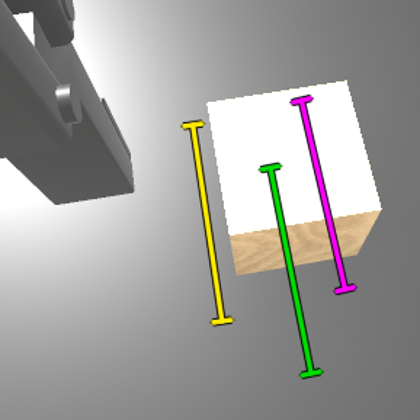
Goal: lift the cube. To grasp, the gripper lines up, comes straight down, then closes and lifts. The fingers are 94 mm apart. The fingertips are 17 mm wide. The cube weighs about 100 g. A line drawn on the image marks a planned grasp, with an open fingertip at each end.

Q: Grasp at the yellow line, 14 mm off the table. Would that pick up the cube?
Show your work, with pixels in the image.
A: Open fingertips: (192, 124) and (222, 321)
Way in: clear.
The fingers overlap it by 42 mm from their tips.
They only catch its edge, so the first finger pushes it aside.
Answer: No
